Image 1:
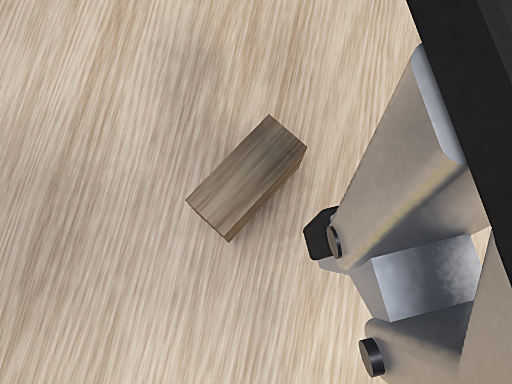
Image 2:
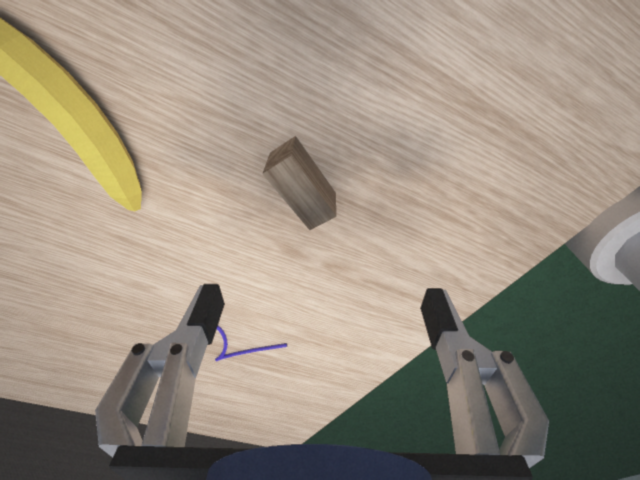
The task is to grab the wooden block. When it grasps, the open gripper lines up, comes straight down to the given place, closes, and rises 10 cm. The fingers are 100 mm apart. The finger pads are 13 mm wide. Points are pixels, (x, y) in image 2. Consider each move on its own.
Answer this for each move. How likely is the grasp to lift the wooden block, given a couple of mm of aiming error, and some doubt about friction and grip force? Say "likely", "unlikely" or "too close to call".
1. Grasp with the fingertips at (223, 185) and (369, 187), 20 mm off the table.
likely
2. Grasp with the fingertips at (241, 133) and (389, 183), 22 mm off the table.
unlikely
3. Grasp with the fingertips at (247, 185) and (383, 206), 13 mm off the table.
likely
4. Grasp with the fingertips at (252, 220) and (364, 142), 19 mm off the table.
likely
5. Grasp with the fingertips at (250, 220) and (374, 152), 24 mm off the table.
likely
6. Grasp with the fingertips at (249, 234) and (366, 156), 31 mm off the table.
too close to call
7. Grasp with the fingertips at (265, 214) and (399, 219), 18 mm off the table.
unlikely
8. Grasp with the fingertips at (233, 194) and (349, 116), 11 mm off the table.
likely
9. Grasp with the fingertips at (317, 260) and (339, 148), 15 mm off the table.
unlikely
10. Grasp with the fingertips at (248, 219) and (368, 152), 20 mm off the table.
likely
